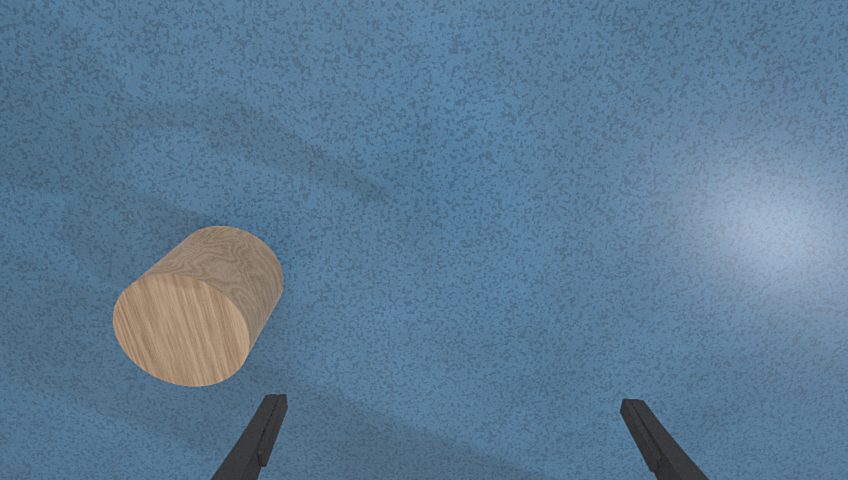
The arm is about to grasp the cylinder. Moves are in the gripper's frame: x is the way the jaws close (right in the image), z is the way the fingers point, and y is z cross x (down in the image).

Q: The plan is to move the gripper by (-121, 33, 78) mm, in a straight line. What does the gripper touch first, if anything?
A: The cylinder

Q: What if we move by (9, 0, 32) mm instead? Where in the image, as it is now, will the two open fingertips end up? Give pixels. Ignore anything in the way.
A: (337, 334) and (609, 338)

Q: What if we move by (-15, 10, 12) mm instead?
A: (252, 397) and (552, 401)

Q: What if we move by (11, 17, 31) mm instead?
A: (346, 375) and (610, 379)

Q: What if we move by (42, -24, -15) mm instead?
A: (436, 367) and (837, 373)

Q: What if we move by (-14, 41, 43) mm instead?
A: (291, 404) and (526, 407)

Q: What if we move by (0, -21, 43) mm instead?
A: (314, 265) and (584, 269)
